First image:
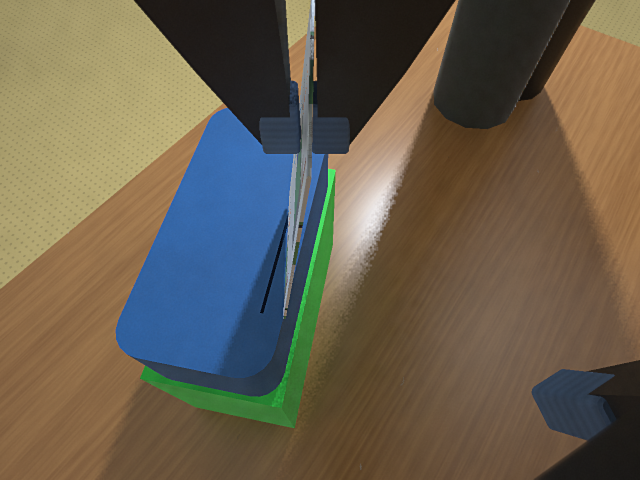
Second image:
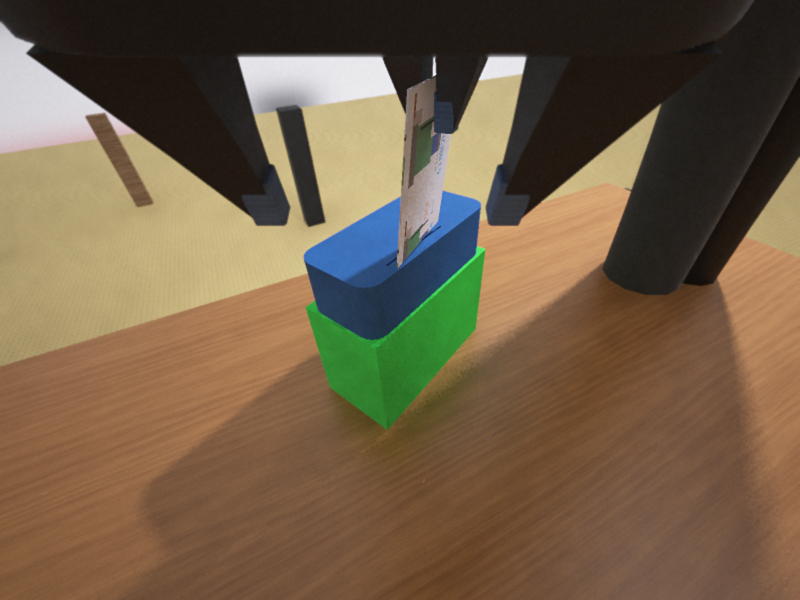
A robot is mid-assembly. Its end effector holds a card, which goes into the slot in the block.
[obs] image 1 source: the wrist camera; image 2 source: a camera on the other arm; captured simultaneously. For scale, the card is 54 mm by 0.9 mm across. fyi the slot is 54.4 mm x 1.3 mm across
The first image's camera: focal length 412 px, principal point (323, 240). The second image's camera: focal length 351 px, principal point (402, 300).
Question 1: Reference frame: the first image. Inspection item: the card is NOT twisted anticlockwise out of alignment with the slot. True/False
False
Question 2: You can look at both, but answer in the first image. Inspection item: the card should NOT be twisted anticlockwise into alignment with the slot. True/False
True
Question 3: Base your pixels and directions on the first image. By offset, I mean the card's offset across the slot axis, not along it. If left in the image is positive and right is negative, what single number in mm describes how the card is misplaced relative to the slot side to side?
-3.0 mm
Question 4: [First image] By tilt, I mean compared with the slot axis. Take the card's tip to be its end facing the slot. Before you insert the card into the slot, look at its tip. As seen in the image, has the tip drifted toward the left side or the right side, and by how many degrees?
The left side, 7 degrees
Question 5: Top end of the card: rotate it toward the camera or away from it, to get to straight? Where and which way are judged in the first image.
Away
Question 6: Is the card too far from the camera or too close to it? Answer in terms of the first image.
Too close to the camera, by 3.7 mm.
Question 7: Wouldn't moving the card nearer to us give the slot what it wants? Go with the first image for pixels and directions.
No
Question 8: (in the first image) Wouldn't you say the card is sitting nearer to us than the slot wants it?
Yes
